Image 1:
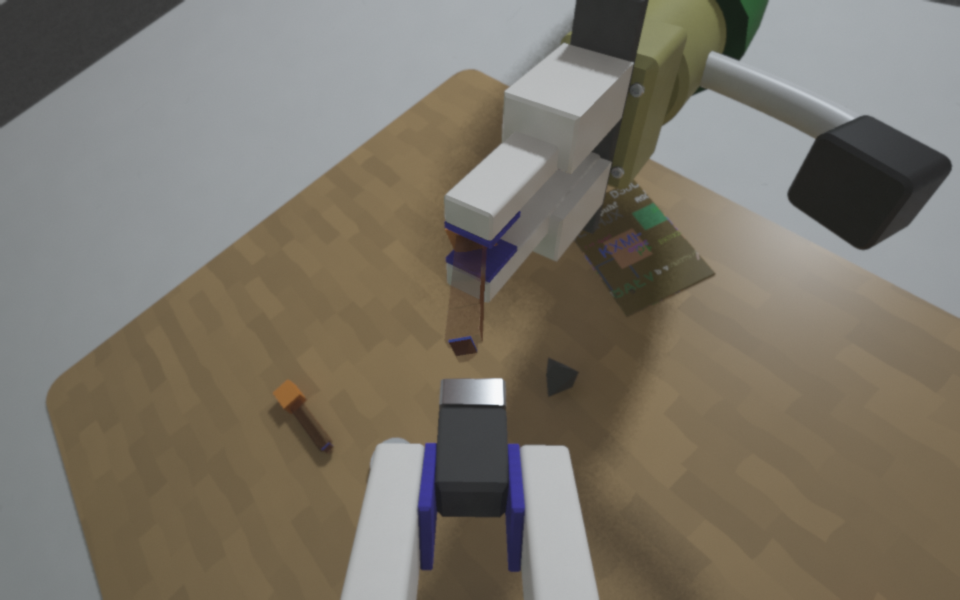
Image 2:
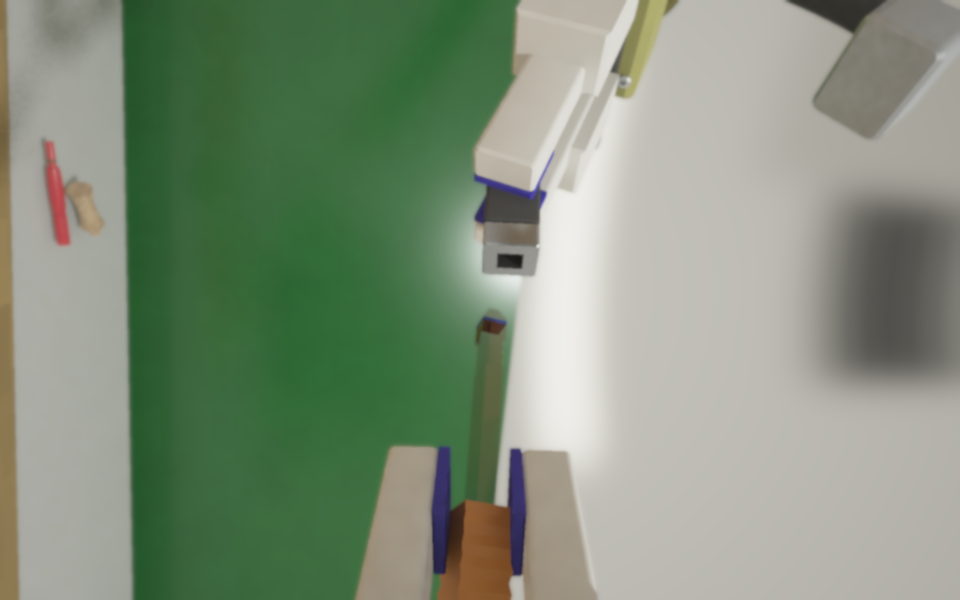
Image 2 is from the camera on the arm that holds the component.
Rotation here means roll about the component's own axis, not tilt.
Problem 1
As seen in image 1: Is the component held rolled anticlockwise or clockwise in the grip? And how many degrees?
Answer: anticlockwise, 18°
